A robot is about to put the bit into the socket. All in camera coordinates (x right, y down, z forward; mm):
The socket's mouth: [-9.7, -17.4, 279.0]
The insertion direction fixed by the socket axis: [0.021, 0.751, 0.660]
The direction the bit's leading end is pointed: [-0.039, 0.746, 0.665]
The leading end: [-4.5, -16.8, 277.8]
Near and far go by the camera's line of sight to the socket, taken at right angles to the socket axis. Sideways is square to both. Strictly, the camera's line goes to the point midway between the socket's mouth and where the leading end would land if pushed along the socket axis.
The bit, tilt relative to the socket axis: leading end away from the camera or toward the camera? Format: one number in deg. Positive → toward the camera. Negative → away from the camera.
-1
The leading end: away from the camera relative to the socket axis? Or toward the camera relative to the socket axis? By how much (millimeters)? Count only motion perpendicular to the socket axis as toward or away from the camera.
toward, 2 mm
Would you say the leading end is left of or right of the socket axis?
right
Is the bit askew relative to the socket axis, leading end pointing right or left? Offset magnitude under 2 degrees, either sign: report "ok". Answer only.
left
